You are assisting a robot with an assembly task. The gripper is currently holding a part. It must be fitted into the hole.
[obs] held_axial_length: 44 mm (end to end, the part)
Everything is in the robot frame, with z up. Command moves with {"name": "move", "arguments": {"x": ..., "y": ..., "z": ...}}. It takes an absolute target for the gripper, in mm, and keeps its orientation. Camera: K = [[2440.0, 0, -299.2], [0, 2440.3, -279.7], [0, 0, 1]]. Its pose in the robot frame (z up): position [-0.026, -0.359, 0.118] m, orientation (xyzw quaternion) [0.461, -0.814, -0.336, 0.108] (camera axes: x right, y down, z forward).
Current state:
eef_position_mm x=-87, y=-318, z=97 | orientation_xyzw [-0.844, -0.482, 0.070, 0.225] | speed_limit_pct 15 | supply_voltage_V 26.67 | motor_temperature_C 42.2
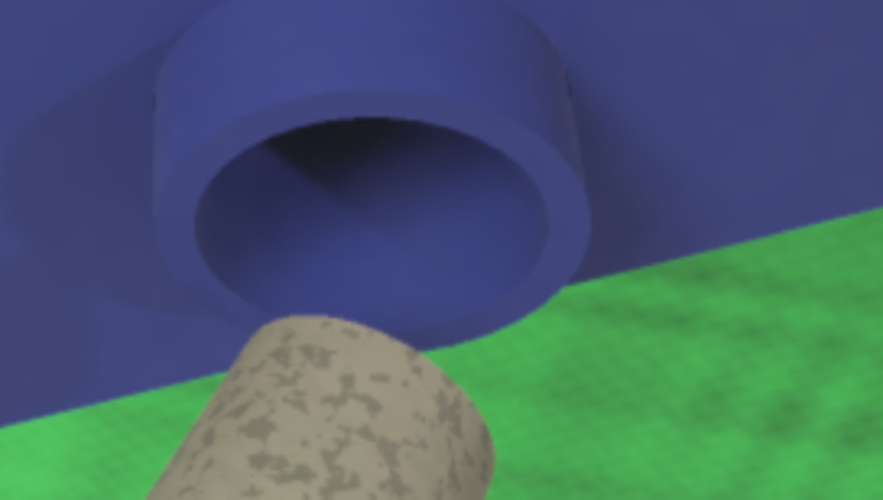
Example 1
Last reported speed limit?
15%
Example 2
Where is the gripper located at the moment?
x=-87, y=-318, z=97
